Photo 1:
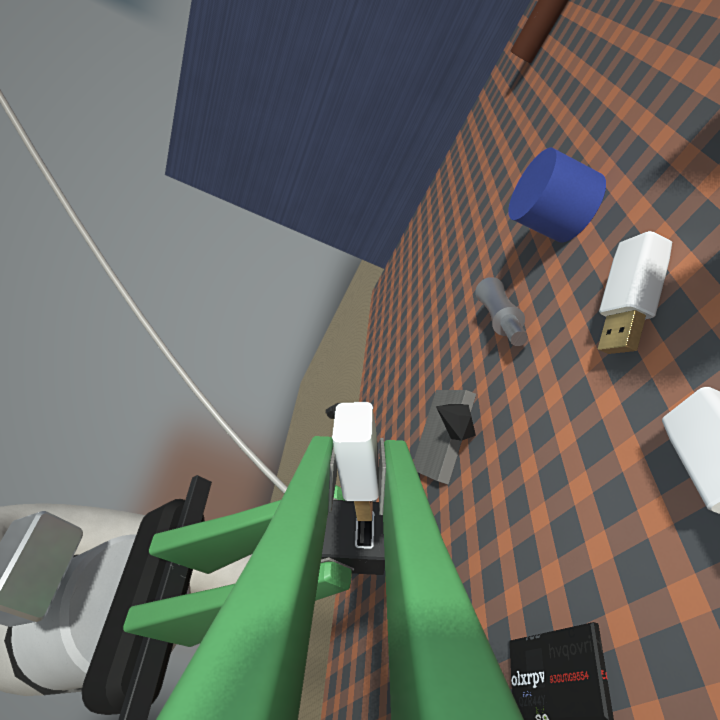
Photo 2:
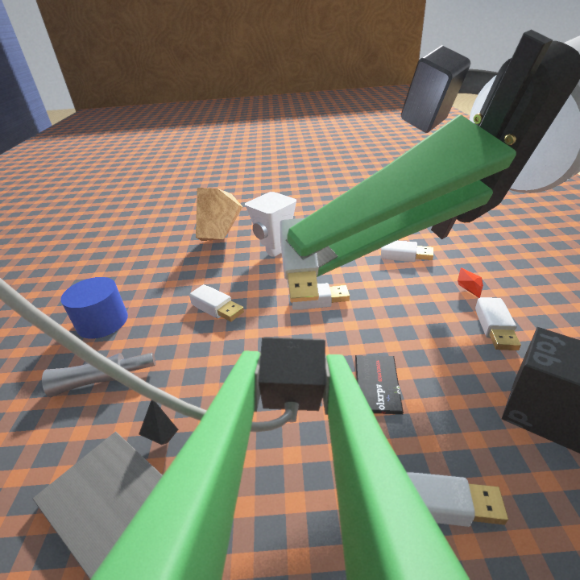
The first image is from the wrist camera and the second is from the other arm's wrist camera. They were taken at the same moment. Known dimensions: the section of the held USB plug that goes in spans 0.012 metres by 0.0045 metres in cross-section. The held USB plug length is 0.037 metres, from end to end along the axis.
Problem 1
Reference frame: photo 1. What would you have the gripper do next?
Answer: Tilt the held USB plug's rear end 8° right and 8° toward the camera, pivoting on its leading end. Shift the held USB plug 0.5 mm right and 3.8 mm away from the camera. Then slide it straight in.
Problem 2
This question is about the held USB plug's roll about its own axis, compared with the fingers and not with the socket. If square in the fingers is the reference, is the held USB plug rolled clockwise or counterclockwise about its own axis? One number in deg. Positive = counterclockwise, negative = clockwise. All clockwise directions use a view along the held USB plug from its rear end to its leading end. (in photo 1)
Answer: -1
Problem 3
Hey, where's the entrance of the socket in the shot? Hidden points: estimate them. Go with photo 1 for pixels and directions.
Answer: [364, 528]
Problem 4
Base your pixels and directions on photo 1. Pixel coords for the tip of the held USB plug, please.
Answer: [365, 504]
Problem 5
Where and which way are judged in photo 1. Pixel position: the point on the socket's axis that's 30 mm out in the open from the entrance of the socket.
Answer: [368, 489]
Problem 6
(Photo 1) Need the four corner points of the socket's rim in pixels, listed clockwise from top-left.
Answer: [358, 511], [372, 512], [371, 546], [356, 545]
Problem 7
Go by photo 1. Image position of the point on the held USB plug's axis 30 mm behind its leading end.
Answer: [355, 440]
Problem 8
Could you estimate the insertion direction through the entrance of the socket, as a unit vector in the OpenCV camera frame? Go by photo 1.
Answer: [-0.03, 0.67, 0.74]
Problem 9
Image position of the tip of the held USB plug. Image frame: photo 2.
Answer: [304, 299]
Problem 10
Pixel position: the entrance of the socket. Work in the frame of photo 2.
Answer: [293, 362]
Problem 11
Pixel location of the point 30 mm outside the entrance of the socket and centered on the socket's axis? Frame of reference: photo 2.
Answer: [295, 295]
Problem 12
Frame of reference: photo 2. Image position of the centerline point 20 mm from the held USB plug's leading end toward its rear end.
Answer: [299, 257]
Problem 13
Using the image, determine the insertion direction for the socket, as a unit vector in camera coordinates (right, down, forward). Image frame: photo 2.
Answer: [-0.04, 0.84, -0.53]
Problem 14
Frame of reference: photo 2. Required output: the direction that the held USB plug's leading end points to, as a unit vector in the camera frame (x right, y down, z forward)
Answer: [0.10, 0.90, -0.42]
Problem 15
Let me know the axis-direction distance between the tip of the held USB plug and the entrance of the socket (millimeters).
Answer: 27.7 mm
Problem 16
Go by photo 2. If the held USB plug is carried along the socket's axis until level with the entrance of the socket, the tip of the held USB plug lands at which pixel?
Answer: [303, 361]
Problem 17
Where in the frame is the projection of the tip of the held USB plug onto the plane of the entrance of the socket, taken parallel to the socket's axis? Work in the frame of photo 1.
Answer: [362, 539]
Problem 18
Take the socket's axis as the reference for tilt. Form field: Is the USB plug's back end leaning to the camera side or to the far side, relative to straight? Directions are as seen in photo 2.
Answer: The back end leans 8° to the camera side.
